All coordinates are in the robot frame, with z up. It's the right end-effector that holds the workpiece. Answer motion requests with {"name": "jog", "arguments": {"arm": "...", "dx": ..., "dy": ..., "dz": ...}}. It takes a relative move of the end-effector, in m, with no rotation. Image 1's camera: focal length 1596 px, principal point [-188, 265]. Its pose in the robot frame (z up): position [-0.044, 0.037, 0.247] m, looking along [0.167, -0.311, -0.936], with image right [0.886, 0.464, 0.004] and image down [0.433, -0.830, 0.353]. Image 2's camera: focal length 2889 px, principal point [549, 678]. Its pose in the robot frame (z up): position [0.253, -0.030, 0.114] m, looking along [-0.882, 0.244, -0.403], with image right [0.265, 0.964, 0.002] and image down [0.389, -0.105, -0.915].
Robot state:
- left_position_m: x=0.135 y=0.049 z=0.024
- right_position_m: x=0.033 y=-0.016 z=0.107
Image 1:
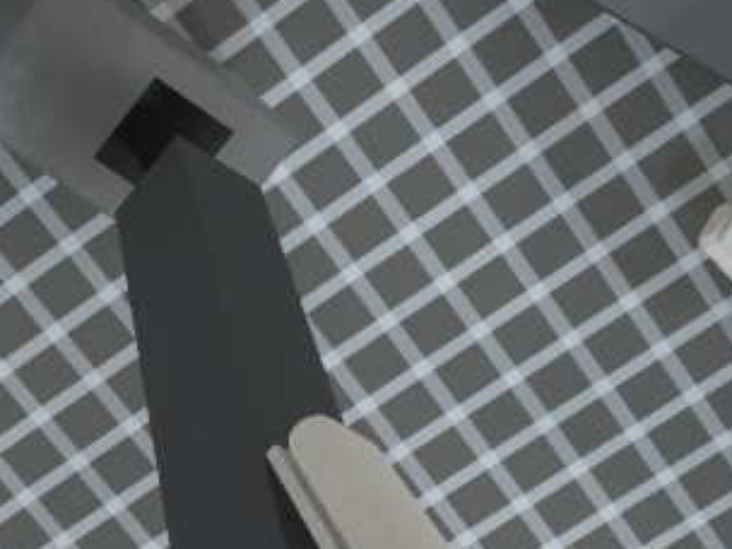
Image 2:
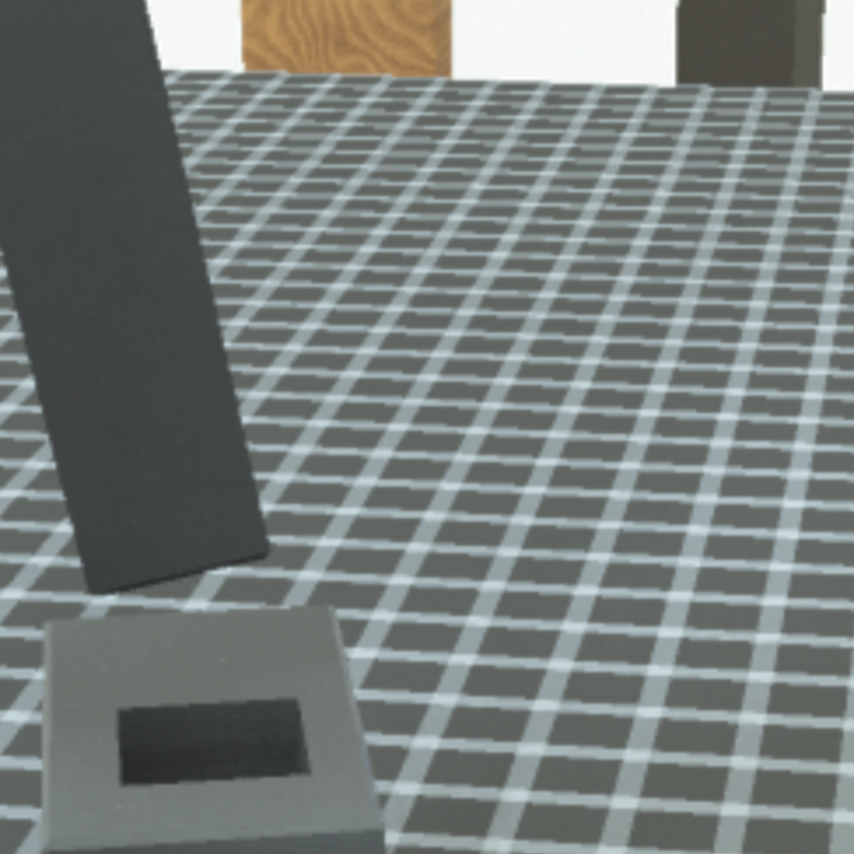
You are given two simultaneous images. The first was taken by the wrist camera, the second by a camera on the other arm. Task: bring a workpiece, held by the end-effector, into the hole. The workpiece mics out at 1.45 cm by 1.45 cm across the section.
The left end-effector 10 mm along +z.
{"name": "jog", "arguments": {"arm": "left", "dx": 0.000, "dy": 0.000, "dz": 0.010}}
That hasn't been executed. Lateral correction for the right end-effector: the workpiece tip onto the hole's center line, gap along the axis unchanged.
{"name": "jog", "arguments": {"arm": "right", "dx": -0.001, "dy": 0.002, "dz": 0.000}}
